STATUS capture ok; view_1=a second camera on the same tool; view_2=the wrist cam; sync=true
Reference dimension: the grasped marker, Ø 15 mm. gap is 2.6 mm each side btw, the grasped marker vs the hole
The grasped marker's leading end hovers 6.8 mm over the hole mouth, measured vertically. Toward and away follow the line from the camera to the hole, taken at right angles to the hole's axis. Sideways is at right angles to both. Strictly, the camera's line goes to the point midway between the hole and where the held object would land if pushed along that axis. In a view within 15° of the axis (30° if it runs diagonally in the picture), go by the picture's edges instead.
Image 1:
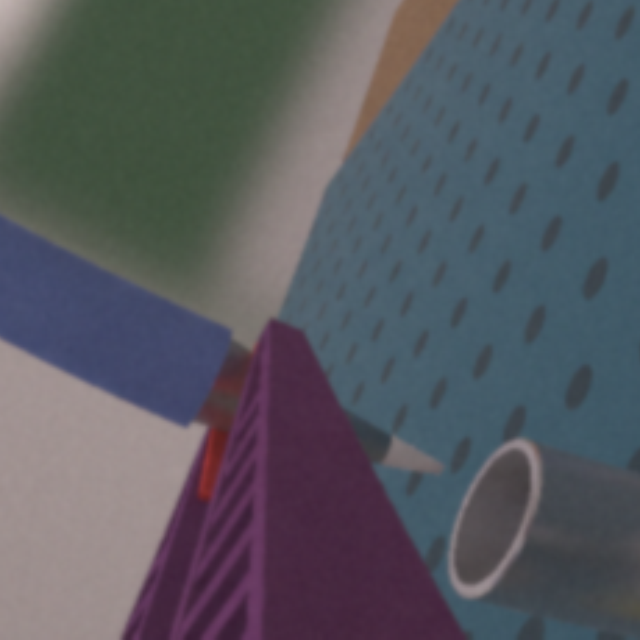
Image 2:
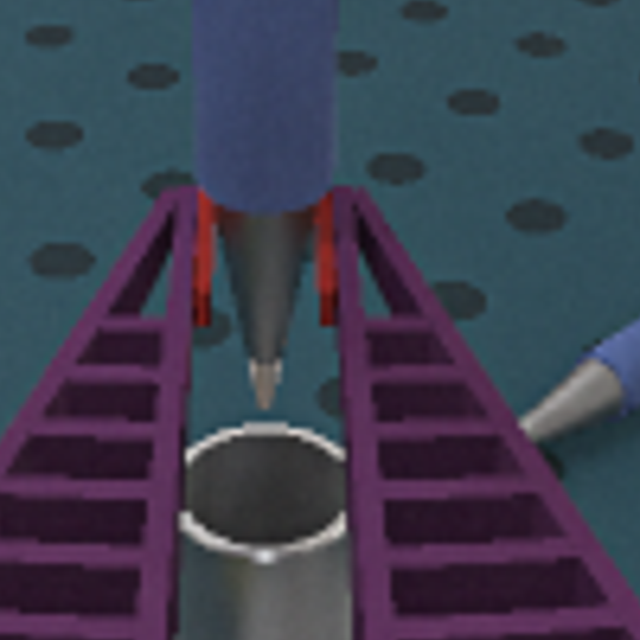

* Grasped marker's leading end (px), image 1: (440, 469)
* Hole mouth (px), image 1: (491, 516)
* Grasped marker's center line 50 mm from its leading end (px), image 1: (96, 326)
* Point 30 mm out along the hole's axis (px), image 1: (280, 442)
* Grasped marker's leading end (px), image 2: (265, 405)
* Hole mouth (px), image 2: (265, 487)
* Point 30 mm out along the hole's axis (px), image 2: (265, 295)
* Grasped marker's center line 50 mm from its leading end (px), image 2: (265, 48)
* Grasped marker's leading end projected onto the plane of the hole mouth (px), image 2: (265, 445)
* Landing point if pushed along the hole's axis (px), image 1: (485, 483)
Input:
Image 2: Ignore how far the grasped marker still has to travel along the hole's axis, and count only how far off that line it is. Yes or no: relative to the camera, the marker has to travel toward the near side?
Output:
Yes
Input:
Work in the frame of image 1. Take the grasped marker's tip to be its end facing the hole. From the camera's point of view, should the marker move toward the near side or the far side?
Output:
Toward the near side.
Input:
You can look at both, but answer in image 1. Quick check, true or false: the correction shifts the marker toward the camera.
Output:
True
